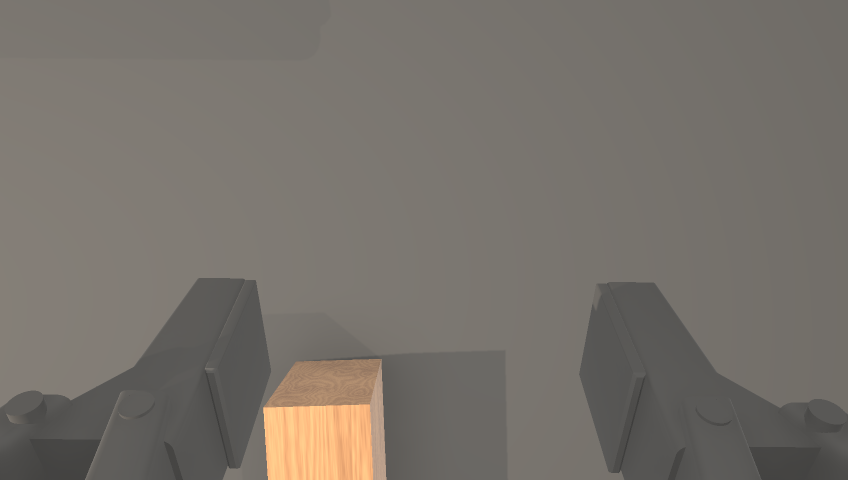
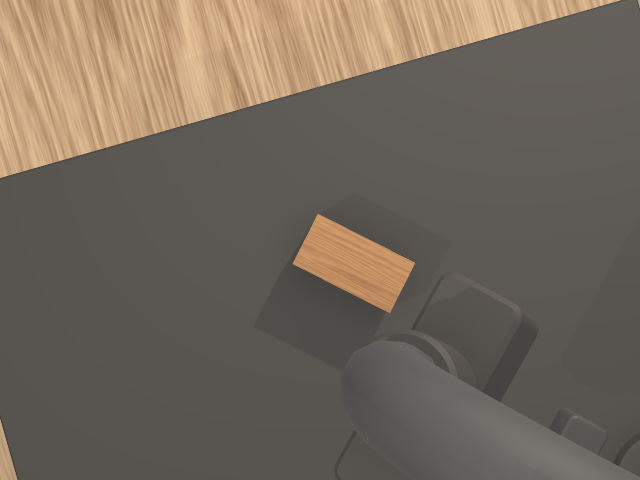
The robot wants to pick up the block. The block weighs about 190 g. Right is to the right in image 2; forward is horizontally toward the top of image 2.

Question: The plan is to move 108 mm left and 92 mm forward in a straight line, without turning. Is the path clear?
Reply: Yes.
